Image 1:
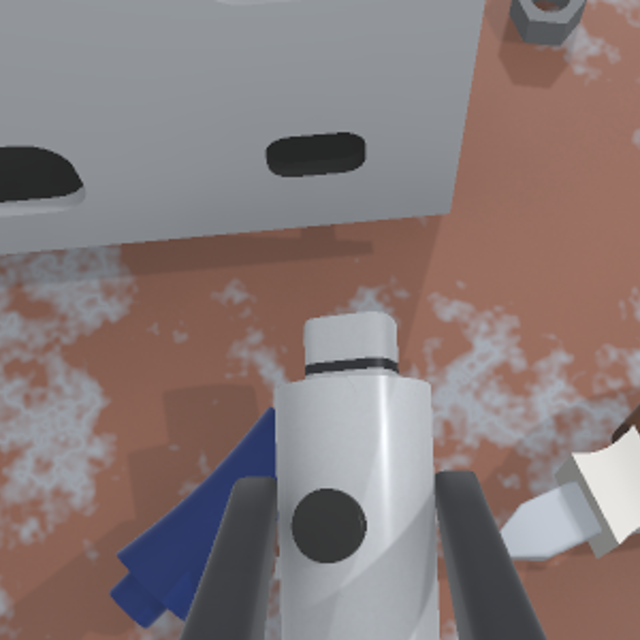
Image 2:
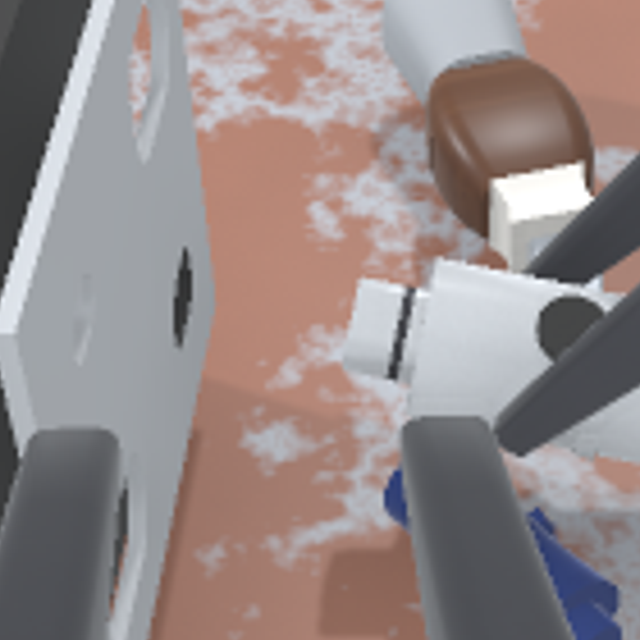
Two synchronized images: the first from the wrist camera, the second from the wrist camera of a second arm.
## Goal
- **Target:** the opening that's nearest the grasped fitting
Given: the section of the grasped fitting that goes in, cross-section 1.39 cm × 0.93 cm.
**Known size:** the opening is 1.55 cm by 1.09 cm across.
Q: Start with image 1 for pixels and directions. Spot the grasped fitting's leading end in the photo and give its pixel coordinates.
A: (350, 321)
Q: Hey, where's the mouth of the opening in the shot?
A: (316, 155)
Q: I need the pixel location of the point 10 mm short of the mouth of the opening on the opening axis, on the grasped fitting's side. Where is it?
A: (322, 214)
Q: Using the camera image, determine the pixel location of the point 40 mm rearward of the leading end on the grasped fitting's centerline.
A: (358, 576)
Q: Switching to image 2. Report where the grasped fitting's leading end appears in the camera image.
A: (351, 323)
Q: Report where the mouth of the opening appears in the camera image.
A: (182, 298)
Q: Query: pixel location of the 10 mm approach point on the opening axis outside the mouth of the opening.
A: (248, 300)
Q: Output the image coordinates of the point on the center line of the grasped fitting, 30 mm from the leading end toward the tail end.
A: (544, 362)
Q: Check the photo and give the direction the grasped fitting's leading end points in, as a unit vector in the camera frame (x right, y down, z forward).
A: [-0.98, -0.20, 0.04]
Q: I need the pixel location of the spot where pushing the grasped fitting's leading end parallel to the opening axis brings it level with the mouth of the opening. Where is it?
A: (189, 318)
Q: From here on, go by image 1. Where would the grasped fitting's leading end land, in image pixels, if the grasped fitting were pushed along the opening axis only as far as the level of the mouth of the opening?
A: (335, 177)
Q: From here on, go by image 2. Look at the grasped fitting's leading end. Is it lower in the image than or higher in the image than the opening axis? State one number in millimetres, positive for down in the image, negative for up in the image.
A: 3
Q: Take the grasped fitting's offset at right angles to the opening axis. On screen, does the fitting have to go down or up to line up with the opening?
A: Up
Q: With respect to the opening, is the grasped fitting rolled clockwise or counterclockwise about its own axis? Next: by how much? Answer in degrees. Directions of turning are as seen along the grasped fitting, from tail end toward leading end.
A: counterclockwise, 20°
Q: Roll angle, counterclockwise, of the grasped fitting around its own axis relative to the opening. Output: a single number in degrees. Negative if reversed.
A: 20
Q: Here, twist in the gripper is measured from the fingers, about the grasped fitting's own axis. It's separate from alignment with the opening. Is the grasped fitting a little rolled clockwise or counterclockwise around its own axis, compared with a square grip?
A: counterclockwise
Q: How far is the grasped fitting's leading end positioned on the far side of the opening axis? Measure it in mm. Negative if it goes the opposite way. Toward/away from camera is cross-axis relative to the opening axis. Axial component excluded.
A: 6
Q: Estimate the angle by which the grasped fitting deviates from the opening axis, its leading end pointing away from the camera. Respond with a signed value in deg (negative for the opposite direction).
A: -4
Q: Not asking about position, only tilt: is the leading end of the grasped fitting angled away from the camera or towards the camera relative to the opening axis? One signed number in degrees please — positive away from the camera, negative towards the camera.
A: -4
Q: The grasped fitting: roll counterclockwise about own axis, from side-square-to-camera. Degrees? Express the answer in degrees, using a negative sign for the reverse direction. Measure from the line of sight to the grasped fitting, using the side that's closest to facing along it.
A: -26
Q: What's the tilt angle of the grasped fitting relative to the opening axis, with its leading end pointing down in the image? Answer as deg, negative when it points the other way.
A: -10
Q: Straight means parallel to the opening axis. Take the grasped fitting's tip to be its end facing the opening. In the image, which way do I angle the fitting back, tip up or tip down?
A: Tip down
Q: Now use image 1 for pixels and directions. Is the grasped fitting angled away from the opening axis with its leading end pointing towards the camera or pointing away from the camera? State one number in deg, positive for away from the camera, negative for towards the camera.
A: -10
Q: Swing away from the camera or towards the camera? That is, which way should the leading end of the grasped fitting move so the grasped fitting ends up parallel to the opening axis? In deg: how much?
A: away, 10°
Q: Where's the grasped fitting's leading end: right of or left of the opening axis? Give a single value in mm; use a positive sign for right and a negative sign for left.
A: 3
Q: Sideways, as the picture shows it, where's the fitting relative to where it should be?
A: Too far right
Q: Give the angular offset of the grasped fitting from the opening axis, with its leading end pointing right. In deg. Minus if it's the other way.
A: 4
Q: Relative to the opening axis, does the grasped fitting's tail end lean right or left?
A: left
